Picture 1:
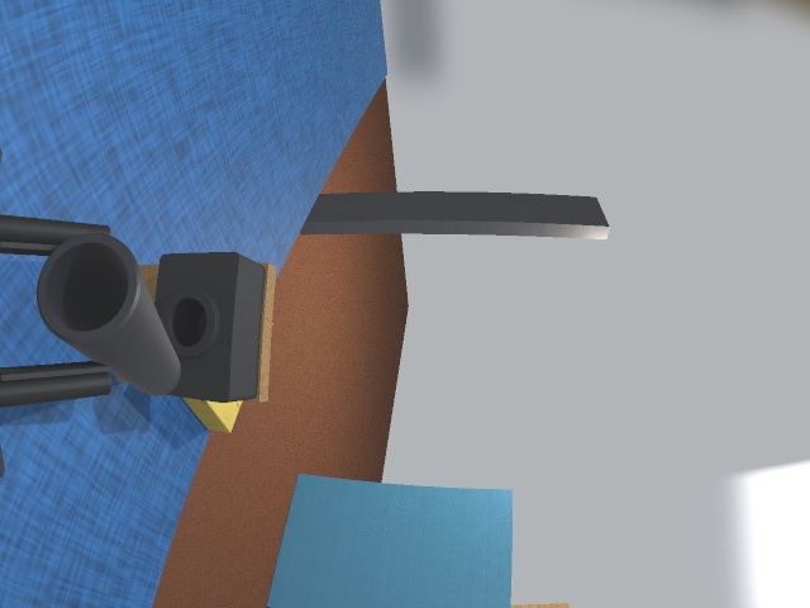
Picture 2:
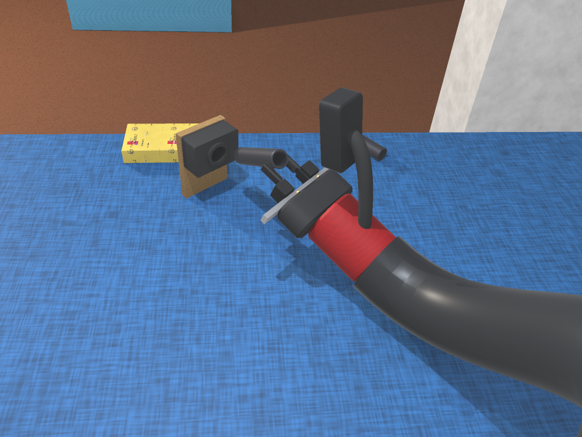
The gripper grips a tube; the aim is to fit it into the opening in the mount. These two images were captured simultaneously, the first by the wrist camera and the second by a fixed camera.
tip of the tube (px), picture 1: x=156, y=369
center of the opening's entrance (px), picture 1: x=187, y=322
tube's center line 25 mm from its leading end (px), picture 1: x=146, y=359
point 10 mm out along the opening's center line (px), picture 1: x=173, y=319
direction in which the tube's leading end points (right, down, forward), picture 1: [-0.41, 0.28, 0.87]
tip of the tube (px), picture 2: x=242, y=155
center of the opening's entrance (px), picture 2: x=218, y=154
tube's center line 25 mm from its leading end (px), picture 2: x=250, y=156
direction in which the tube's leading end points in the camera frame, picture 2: [-0.46, -0.13, 0.88]
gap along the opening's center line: 18.8 mm
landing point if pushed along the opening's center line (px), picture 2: x=232, y=148
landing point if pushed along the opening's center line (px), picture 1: x=183, y=370
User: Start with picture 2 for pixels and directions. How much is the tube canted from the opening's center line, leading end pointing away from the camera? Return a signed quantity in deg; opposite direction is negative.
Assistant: 32
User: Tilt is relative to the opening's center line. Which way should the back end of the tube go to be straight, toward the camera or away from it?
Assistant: Away from the camera, by 32°.
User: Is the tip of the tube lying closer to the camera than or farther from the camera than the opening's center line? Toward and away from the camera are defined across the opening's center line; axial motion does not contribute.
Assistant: farther
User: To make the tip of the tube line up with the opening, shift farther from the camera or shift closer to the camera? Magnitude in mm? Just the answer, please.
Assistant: 13.5 mm closer
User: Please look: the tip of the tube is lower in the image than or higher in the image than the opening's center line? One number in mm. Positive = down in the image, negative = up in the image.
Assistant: -15.5
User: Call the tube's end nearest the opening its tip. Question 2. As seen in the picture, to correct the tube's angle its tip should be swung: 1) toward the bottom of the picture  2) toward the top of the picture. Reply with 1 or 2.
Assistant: 2
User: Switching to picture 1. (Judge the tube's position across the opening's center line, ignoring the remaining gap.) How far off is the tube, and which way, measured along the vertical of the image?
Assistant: 20.5 mm toward the bottom
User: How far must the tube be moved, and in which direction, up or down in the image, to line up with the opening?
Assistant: 20.5 mm up
